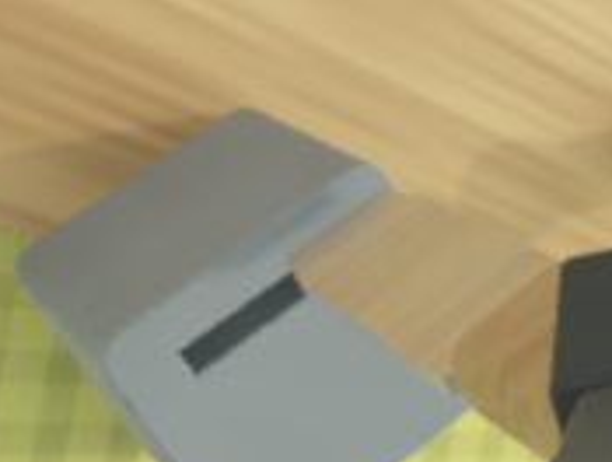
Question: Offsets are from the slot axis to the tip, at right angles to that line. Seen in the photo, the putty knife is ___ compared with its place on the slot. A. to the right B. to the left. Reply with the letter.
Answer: A

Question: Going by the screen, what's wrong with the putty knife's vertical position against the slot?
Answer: It's high

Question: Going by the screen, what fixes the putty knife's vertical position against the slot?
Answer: Bring it lower

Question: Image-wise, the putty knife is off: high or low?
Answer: High
